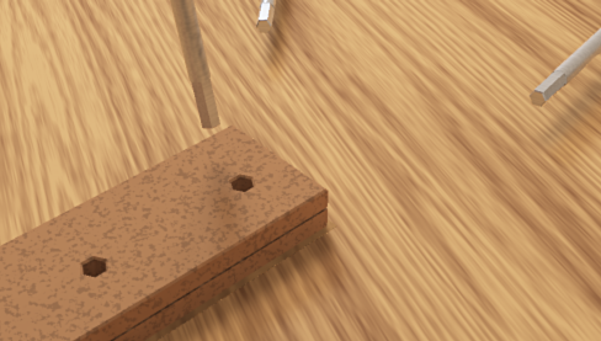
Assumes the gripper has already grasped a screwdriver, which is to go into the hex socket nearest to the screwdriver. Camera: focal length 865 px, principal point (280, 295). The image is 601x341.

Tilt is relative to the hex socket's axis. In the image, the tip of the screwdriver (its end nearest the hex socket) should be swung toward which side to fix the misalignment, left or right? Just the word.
left
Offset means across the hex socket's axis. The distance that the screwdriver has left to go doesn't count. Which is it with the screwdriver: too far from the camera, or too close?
Too far from the camera, 9.8 mm.
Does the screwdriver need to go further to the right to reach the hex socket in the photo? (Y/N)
Y
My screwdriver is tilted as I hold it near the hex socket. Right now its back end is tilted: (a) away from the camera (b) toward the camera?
a
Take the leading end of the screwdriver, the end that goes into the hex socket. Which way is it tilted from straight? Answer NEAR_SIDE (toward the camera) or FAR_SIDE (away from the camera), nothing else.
NEAR_SIDE
